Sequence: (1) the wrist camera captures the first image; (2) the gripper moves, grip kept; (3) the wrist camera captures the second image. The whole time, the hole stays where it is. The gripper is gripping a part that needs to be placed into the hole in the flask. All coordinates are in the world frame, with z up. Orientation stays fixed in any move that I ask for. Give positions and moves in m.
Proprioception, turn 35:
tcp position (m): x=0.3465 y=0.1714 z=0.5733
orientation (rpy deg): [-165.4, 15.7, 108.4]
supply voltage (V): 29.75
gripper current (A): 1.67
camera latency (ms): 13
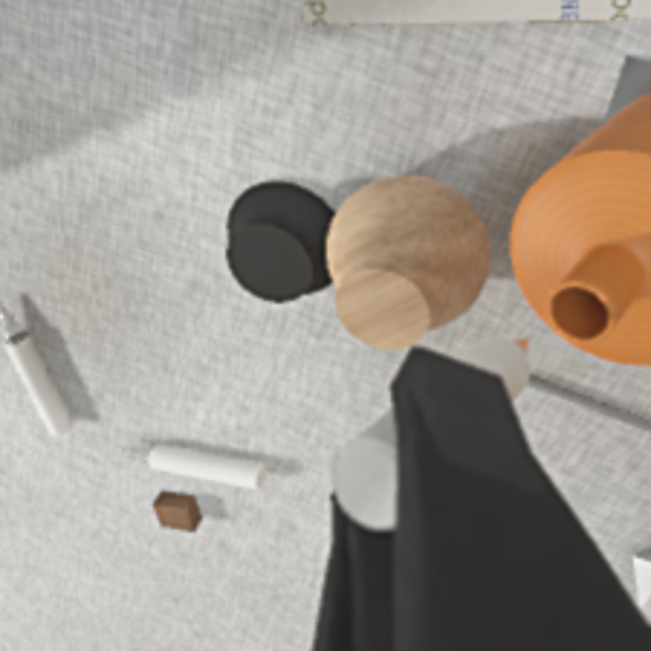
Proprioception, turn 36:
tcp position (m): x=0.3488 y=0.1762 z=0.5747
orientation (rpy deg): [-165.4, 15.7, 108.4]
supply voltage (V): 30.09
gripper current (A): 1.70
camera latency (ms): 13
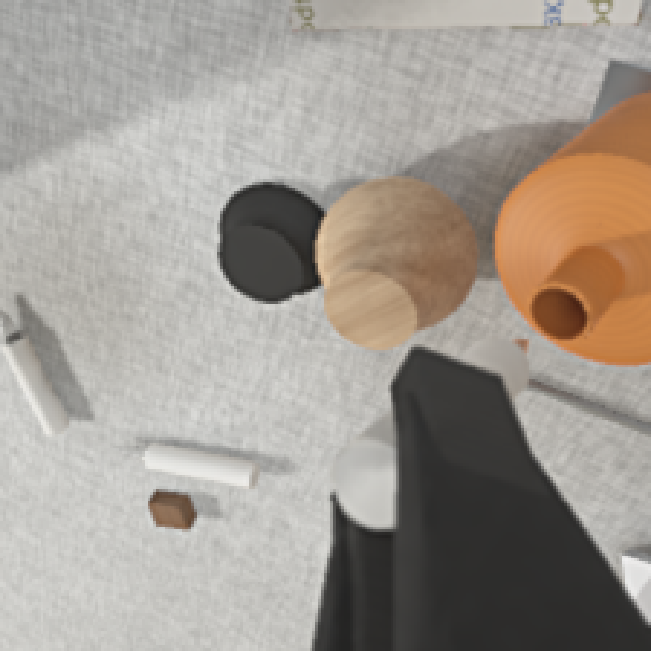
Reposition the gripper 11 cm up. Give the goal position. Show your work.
Now at x=0.3488 y=0.1762 z=0.5747
Move by x=0.0000 y=0.0000 z=0.1100
x: 0.3488 + 0.0000 = 0.3488
y: 0.1762 + 0.0000 = 0.1762
z: 0.5747 + 0.1100 = 0.6847
So: x=0.3488 y=0.1762 z=0.6847
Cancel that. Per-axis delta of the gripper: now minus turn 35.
x=0.0023 y=0.0048 z=0.0014
